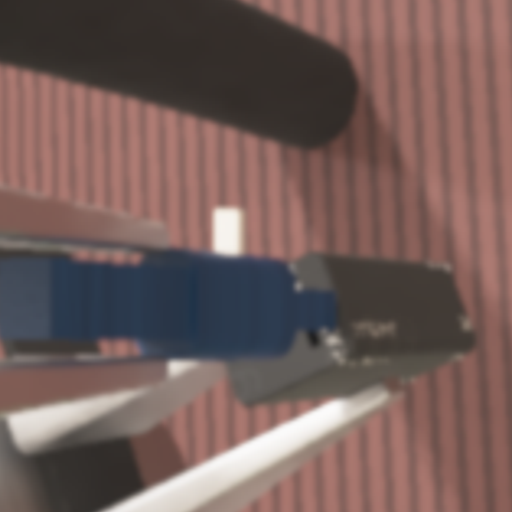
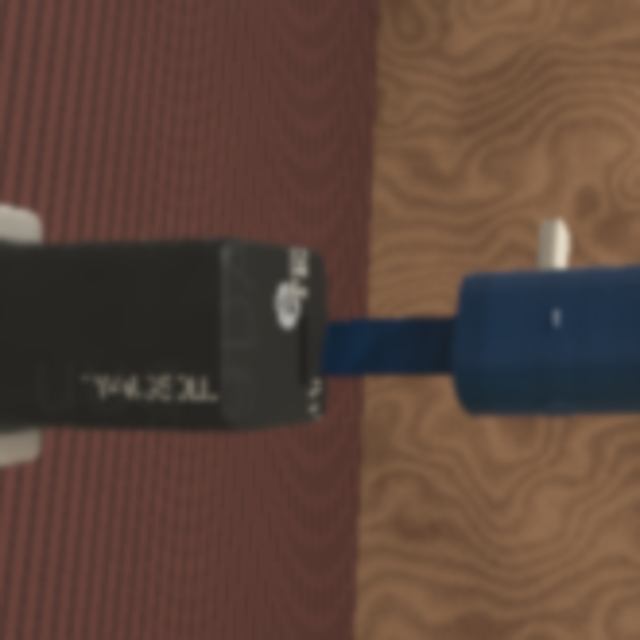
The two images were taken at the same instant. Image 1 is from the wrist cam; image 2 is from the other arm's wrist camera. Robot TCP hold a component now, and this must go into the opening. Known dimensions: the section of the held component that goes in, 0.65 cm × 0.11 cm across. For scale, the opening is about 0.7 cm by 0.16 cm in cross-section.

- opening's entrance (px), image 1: [308, 325]
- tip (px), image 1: [333, 311]
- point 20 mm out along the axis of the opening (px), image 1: [230, 326]
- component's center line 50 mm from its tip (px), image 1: [94, 301]
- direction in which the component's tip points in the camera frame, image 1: [0.45, 0.01, 0.89]
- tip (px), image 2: [324, 348]
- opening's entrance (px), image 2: [303, 351]
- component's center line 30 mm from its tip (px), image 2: [591, 340]
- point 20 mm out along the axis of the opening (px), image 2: [483, 351]
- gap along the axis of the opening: 0.2 mm
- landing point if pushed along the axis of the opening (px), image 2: [323, 348]
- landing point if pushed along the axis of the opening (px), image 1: [334, 311]

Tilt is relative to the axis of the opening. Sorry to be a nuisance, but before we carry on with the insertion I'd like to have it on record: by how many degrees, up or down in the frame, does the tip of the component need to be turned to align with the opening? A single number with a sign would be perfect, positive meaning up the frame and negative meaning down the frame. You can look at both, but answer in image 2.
+2°

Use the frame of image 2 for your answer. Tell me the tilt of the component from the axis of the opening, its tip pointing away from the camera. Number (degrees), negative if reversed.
1

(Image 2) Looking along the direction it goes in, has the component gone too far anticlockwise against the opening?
No

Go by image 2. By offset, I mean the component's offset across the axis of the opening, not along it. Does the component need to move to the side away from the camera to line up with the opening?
No

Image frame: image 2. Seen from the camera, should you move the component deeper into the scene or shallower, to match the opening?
Shallower
